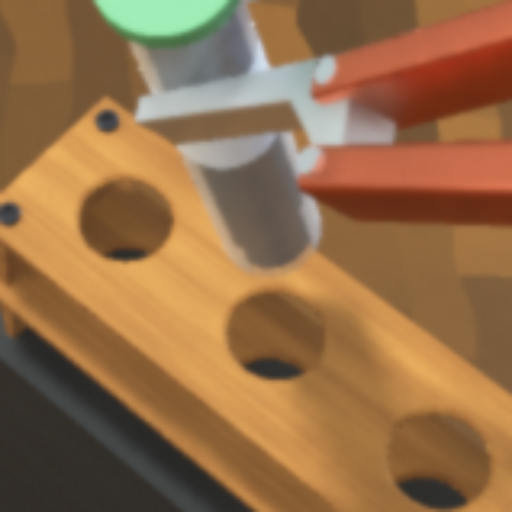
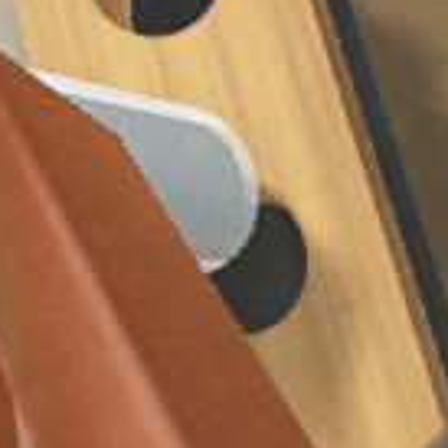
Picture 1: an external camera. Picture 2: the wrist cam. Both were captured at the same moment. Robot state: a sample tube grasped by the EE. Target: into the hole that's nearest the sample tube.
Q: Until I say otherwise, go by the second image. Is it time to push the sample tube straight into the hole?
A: No. Swing the sample tube's tail end 15° to the right, pivoting on its tip. Shift the sample tube 1.3 mm to the left and 4.8 mm toward the bottom of the picture. Then slide it straight in.
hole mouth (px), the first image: (276, 333)
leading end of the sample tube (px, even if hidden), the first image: (271, 229)
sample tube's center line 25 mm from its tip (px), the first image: (253, 186)
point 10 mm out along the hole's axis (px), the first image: (277, 310)
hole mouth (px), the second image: (230, 255)
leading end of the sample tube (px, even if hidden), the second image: (185, 190)
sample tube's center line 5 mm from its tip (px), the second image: (168, 187)
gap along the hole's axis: 35.7 mm
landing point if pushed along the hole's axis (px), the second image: (234, 220)
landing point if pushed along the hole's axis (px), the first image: (266, 314)
